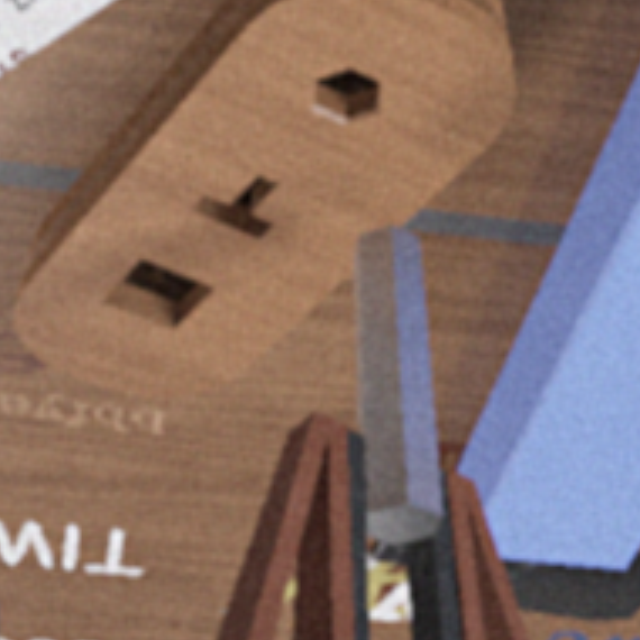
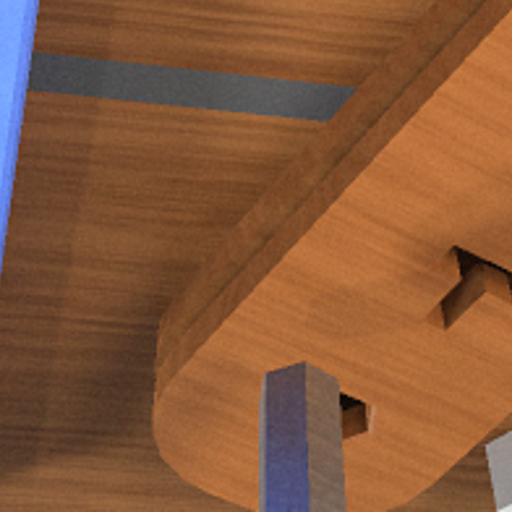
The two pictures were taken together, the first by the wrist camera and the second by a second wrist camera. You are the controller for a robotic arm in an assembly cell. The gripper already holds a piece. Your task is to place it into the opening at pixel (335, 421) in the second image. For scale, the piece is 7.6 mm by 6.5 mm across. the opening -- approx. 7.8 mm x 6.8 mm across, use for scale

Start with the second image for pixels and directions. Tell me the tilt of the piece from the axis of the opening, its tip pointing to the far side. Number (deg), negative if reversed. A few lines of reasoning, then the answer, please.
If it were straight, the piece would be seen about 53° from end-on
It's seen about 51° from end-on
Its rear end leans 53 - 51 = 2° to the near side, so its tip points to the far side
Answer: +2

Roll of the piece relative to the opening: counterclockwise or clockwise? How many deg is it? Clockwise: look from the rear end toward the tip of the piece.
clockwise, 4 degrees

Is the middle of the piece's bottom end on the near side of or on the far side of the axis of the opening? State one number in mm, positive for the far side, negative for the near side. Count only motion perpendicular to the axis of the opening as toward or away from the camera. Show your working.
The second image: tip at (298, 391), opening at (335, 421)
The first image: tip at (386, 246), opening at (348, 96)
Let g be the gap along the axis, d the offset away from the second image's camera, and s the offset to the right in the second image
s ≈ -3.3 mm
In the second image it looks -2.6 mm out along the axis: 0.81 g + 0.58 d + 0.01 s = -2.6
In the first image it looks 15.3 mm out along the axis: 0.74 g - 0.67 d + 0.04 s = 15.3
Solving: g = 7.4 mm, d = -14.8 mm
Answer: -14.8
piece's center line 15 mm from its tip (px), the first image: (394, 390)
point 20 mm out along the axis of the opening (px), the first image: (347, 268)
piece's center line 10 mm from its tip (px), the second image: (301, 497)
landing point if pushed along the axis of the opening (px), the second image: (294, 320)
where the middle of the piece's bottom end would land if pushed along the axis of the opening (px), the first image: (384, 187)

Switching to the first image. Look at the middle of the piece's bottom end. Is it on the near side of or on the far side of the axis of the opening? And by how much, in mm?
far side, 14.6 mm
